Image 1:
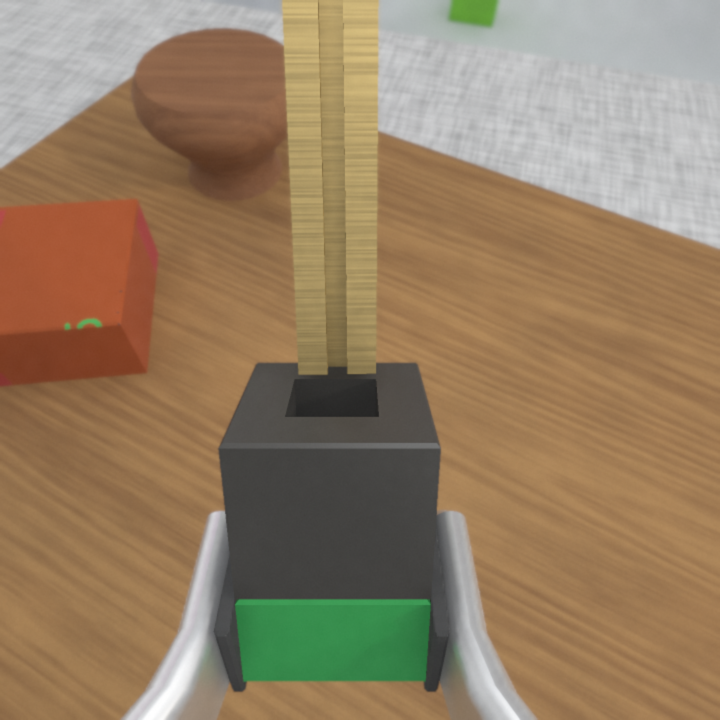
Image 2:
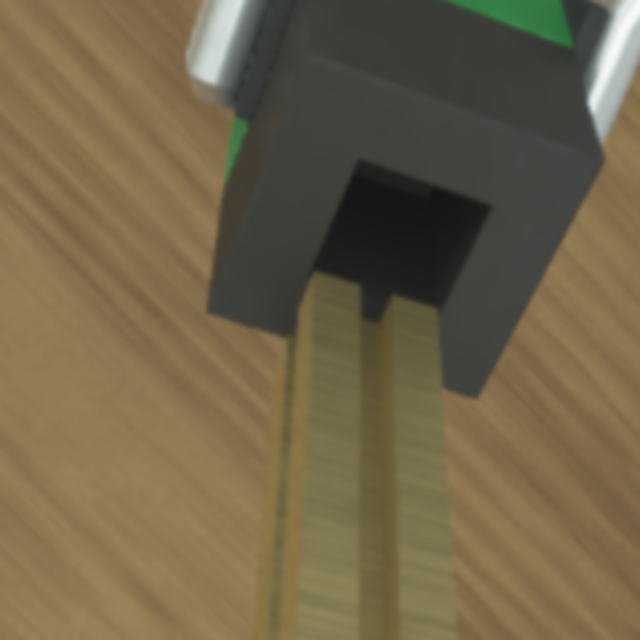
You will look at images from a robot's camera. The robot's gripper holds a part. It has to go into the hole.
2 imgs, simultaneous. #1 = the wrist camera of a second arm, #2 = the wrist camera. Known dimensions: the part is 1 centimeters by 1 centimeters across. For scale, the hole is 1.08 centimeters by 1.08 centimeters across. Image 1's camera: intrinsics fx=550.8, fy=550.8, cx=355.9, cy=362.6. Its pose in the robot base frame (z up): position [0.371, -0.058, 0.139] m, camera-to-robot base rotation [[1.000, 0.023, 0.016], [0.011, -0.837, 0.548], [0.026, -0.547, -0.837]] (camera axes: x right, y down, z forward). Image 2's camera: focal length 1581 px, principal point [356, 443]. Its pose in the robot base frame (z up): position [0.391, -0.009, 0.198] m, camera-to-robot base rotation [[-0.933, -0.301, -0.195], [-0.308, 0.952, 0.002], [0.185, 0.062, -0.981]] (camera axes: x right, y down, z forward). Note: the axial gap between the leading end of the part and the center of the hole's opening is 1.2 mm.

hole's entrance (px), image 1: [333, 396]
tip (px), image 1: [337, 360]
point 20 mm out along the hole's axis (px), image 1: [330, 232]
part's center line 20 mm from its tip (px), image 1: [334, 210]
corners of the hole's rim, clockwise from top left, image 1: [294, 379], [376, 379], [379, 417], [284, 417]
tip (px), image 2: [354, 340]
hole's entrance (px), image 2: [399, 241]
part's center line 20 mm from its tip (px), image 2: [352, 509]
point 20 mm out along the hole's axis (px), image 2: [406, 393]
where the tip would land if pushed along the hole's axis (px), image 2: [354, 332]
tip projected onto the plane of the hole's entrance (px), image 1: [337, 368]
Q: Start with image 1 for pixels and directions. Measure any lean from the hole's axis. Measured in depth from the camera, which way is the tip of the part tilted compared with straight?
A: Toward the camera
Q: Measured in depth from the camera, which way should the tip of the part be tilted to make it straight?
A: Away from the camera
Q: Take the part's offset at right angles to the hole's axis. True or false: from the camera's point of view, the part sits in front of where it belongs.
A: False
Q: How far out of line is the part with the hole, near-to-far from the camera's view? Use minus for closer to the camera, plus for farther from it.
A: +9 mm
